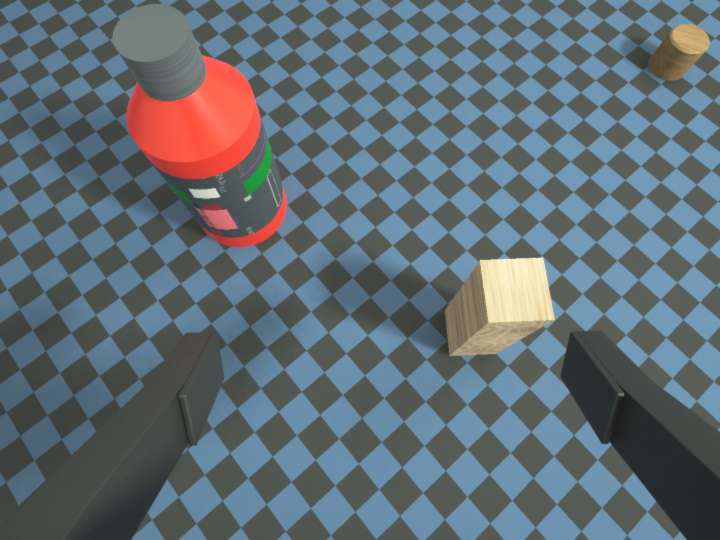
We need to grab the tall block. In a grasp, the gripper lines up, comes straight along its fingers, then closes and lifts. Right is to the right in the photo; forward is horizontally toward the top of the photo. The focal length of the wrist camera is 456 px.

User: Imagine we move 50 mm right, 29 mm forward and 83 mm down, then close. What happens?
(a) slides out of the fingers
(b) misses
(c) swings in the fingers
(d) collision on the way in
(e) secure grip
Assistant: e

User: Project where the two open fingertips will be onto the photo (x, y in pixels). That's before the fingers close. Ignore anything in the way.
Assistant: [373, 323] and [585, 322]

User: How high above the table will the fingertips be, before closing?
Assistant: 43 mm

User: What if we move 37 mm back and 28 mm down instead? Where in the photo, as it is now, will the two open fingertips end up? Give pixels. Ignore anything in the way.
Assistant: [234, 475] and [545, 474]

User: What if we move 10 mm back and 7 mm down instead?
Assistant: [224, 389] and [559, 387]

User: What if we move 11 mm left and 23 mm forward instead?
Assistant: [196, 284] and [521, 283]

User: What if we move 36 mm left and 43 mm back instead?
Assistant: [76, 509] and [457, 508]
